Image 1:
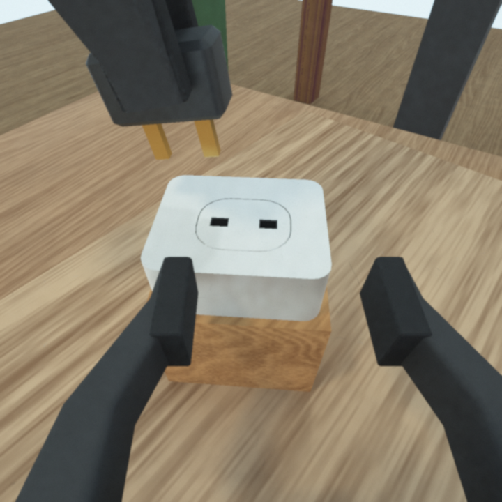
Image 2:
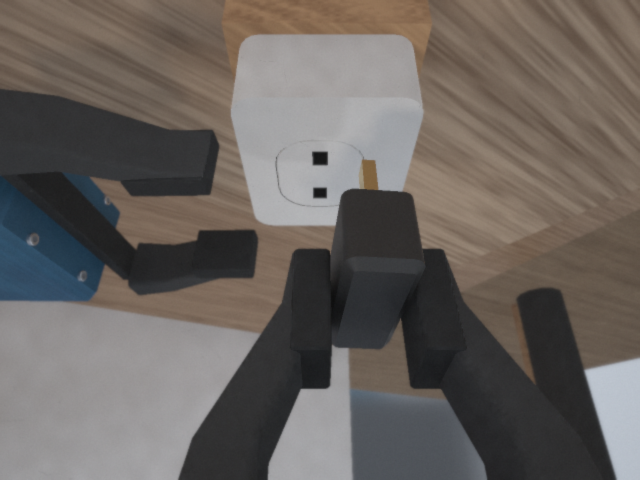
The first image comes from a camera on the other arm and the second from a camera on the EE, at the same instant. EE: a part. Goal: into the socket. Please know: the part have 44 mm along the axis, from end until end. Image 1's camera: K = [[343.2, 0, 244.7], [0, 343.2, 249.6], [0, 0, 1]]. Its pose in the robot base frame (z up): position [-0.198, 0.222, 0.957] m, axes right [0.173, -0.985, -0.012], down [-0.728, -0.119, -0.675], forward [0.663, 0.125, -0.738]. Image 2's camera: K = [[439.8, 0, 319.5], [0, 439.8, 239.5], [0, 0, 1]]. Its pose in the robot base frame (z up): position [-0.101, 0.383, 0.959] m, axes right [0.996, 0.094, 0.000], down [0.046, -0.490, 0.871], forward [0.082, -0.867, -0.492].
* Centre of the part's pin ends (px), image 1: (188, 156)
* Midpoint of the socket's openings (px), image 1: (243, 223)
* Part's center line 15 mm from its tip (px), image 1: (177, 123)
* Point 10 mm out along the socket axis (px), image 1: (243, 205)
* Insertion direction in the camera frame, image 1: [0.01, 0.67, 0.74]
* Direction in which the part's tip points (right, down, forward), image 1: [0.16, 0.67, 0.72]
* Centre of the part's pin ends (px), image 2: (360, 192)
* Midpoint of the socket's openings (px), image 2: (320, 176)
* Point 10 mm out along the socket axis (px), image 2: (320, 197)
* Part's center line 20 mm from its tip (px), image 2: (364, 241)
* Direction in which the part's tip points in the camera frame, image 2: [0.00, -0.79, 0.62]
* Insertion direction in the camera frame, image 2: [0.00, -0.87, 0.49]
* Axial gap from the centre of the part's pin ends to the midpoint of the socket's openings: 25 mm
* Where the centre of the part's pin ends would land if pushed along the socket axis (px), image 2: (357, 133)
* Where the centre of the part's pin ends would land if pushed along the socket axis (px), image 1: (195, 202)
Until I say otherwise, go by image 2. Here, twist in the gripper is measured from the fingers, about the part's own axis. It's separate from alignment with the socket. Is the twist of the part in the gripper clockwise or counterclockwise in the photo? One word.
clockwise
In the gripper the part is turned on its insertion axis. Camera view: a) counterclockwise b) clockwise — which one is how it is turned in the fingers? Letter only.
b
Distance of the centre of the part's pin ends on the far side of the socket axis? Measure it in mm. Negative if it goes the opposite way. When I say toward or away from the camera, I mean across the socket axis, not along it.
-24
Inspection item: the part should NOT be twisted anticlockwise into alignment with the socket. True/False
False
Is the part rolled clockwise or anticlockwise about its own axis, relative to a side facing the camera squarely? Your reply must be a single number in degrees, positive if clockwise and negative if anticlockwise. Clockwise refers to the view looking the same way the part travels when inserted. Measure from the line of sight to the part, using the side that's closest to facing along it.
12
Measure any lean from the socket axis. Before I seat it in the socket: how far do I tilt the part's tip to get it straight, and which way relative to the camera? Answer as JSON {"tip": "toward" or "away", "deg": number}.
{"tip": "toward", "deg": 9}
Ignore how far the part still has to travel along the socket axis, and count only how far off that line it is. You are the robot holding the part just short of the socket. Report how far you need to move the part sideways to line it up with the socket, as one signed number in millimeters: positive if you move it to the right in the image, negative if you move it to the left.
-14 mm
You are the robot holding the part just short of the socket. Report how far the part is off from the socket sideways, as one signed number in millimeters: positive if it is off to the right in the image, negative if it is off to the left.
+14 mm
